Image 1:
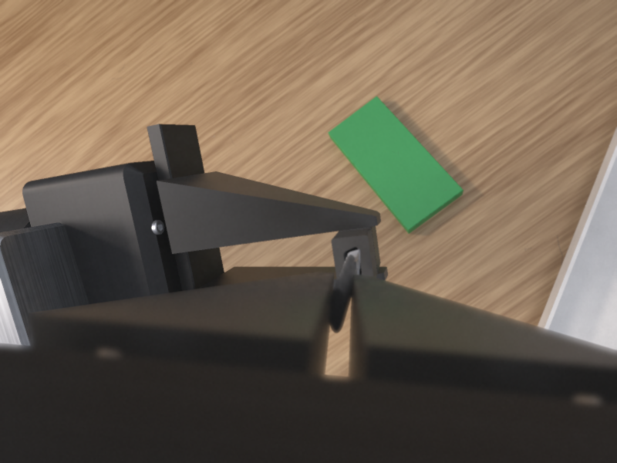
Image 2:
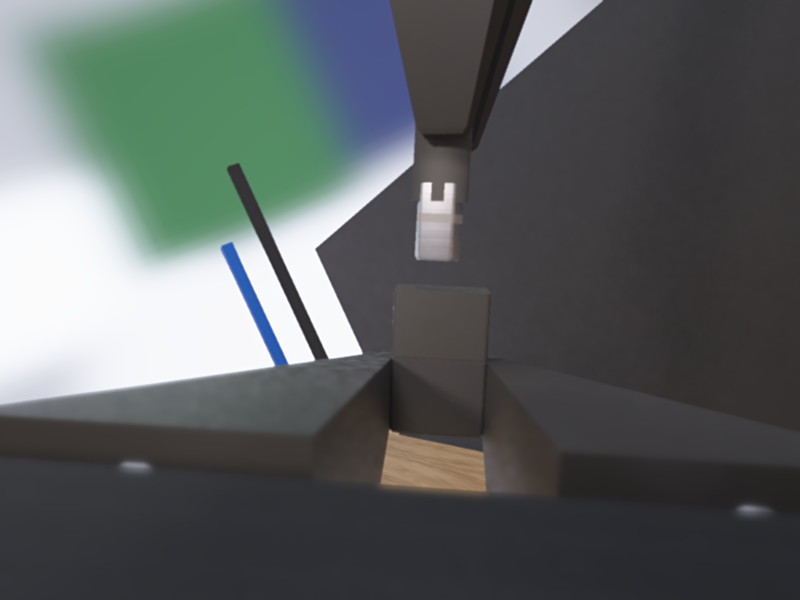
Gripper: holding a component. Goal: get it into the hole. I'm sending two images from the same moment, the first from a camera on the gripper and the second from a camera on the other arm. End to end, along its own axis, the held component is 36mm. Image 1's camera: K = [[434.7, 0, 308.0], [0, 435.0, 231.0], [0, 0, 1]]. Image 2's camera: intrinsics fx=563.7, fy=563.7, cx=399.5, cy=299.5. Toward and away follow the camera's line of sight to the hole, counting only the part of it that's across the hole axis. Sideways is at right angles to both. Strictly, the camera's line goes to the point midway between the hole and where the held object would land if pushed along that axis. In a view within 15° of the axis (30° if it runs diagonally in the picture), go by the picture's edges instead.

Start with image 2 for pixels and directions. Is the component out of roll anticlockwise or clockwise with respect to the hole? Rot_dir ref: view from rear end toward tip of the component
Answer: Clockwise
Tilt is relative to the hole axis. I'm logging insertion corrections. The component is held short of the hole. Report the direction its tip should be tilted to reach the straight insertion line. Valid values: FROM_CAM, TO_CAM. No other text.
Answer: FROM_CAM
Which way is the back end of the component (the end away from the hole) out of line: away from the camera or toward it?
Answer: Away from the camera
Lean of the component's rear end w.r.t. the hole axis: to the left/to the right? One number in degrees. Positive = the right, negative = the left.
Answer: 1
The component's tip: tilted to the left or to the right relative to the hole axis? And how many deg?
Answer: 1 degree left
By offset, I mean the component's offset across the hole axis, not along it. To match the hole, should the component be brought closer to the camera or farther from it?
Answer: Closer
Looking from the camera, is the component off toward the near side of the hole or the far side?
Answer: Far side
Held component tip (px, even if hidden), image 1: [354, 262]
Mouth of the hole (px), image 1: [352, 262]
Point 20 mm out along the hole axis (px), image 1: [341, 284]
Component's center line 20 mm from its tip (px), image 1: [345, 285]
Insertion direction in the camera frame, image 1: [0.23, -0.20, 0.95]
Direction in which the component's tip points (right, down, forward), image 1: [0.20, -0.21, 0.96]
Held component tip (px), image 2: [435, 260]
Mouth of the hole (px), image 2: [442, 288]
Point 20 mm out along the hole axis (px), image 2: [447, 168]
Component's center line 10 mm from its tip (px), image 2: [439, 201]
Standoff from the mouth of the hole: 5 mm
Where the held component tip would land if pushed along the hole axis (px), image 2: [434, 287]
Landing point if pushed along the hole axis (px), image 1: [356, 257]
